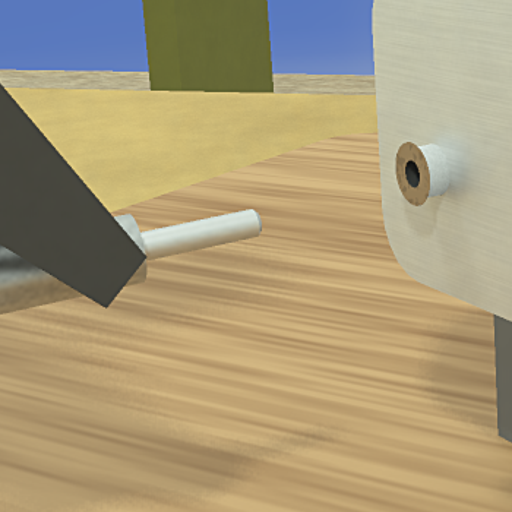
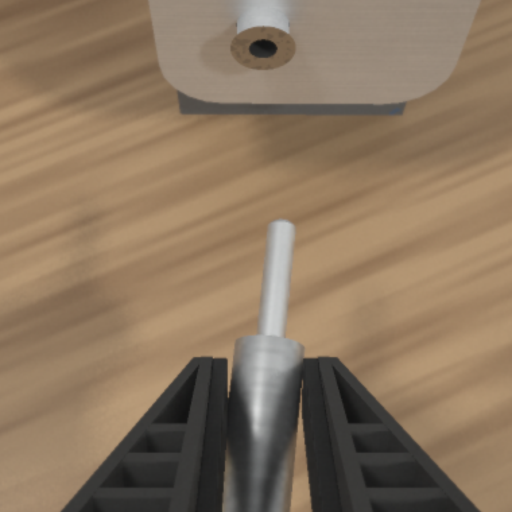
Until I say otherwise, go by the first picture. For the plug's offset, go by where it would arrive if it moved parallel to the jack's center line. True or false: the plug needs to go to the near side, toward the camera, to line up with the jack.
False

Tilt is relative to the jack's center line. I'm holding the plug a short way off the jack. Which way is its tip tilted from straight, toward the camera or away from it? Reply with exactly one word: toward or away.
toward

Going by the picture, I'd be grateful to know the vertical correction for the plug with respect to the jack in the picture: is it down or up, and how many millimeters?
Up, 2.5 mm

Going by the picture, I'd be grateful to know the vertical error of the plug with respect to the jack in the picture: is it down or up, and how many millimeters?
Down, 2.5 mm

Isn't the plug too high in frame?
No
